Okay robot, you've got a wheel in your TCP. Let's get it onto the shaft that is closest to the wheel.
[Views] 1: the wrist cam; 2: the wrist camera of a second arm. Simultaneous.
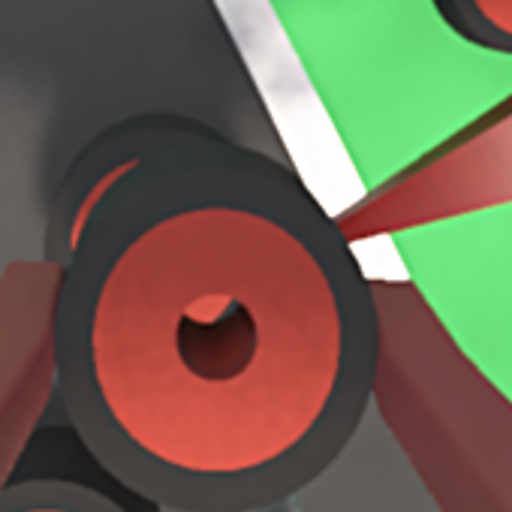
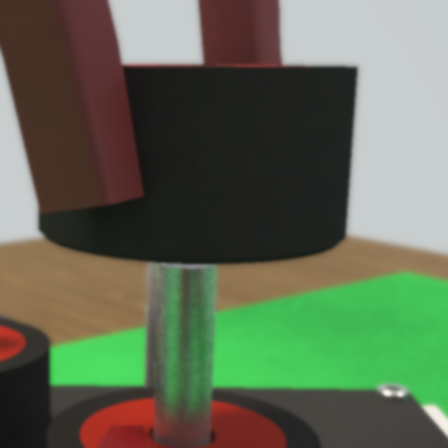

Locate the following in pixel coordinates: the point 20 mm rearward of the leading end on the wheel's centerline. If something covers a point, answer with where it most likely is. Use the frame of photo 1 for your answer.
(216, 334)

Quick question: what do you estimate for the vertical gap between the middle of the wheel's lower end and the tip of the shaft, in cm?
0.55 cm

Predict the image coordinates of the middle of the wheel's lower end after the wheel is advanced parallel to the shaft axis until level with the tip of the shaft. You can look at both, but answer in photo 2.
(188, 274)

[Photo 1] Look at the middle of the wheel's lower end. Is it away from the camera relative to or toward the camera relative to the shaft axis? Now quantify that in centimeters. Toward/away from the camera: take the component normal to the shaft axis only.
toward, 0.23 cm

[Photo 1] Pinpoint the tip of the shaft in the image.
(159, 294)

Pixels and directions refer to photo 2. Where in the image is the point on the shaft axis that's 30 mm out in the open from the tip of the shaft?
(193, 39)

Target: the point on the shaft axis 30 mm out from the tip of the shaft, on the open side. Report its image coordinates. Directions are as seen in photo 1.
(160, 374)

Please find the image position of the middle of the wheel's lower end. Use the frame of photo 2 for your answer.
(189, 232)

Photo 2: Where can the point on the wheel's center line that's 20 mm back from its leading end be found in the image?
(194, 75)

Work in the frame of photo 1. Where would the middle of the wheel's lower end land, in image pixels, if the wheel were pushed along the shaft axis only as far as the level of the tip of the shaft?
(206, 273)

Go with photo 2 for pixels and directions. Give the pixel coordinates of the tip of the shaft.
(187, 261)

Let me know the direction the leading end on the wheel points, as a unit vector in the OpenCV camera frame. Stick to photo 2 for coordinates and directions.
[0.00, 0.97, 0.23]

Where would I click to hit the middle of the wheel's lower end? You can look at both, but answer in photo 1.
(207, 284)
